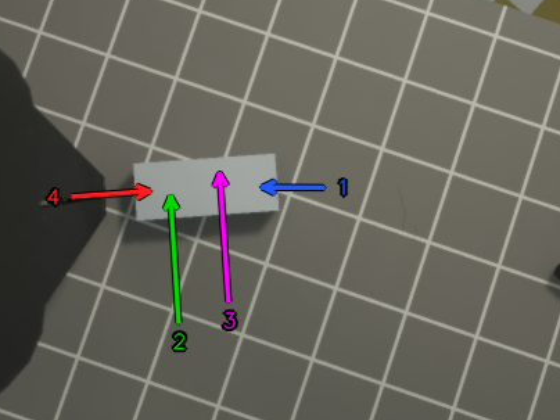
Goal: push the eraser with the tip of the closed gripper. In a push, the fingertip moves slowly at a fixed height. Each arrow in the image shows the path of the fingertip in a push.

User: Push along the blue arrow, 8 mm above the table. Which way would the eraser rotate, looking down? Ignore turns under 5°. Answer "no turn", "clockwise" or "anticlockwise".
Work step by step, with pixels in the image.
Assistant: The push goes from (323, 187) to (262, 187).
In the image, it goes mostly left.
The center of mass is at (207, 186).
The push's line passes through the center of mass.
Pushing left, through the center of mass, slides it with almost no turn.
Answer: no turn
